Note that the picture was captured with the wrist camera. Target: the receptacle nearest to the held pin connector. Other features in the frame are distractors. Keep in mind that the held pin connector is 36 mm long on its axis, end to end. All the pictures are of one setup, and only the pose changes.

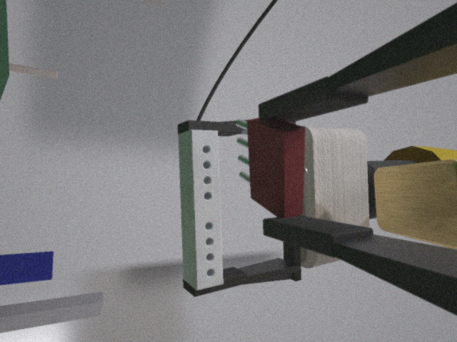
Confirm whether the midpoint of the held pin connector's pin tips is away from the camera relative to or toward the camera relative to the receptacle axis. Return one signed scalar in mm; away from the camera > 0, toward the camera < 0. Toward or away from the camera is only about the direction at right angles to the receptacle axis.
4

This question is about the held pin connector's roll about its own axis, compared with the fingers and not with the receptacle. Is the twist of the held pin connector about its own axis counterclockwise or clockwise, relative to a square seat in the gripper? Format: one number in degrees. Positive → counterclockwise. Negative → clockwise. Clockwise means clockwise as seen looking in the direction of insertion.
13

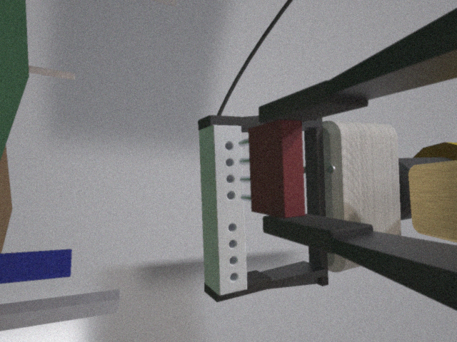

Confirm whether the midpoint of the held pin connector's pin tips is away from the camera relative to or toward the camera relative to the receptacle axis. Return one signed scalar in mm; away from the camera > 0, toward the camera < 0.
0

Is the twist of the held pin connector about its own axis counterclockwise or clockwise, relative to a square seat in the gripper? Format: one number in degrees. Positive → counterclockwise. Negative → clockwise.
0

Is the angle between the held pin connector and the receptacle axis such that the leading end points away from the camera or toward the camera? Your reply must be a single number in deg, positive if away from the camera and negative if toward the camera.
0

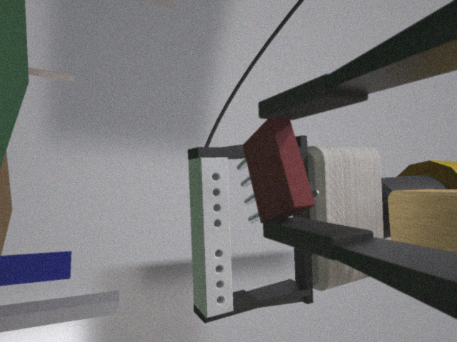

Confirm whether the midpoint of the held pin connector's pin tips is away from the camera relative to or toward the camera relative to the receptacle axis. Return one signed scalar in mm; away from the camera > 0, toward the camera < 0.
2

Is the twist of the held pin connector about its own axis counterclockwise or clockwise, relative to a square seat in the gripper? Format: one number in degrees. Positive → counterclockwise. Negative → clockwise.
0

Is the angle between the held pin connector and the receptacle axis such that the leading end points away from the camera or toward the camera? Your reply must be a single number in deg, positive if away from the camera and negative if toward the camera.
4

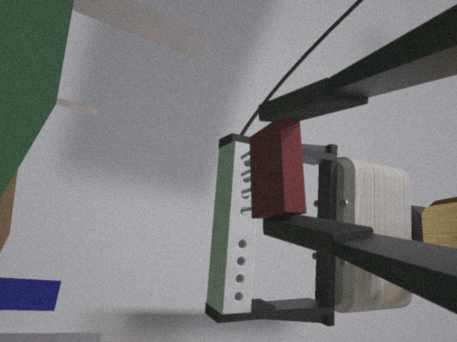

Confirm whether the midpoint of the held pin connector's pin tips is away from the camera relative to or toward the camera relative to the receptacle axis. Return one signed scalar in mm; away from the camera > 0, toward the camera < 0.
-8

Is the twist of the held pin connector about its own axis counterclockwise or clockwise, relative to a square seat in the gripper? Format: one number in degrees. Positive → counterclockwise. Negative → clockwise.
-7
